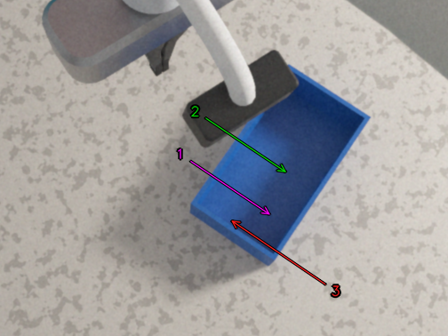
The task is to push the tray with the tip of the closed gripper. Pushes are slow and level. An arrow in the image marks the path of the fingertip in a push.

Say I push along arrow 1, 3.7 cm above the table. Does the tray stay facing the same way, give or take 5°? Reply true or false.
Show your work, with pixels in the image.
The push goes from [190, 161] to [269, 213].
In the image, it goes mostly right.
The center of mass is at [277, 167]. Projected to the push's height, it's at [280, 162].
The push's line passes below the center of mass.
Pushing right, below the center of mass, turns it counterclockwise.
Answer: false
